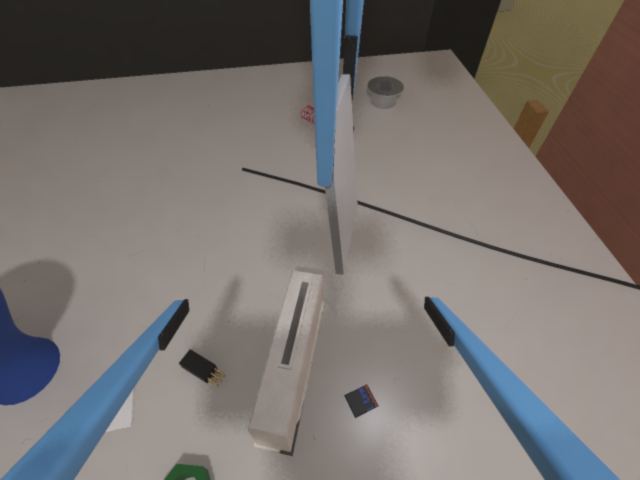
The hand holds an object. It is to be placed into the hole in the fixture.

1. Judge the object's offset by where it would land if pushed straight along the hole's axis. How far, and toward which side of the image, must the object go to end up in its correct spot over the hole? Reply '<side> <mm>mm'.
left 29.2mm
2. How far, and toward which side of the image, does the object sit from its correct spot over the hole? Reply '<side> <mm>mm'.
right 29.2mm
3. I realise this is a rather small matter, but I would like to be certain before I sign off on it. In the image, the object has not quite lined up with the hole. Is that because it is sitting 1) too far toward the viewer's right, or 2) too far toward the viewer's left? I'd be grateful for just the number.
1
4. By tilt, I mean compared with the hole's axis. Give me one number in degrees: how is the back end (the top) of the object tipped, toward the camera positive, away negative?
-9°
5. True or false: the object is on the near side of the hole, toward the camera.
False
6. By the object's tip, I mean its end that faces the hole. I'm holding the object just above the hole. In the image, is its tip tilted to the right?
Yes
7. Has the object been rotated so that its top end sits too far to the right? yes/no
no
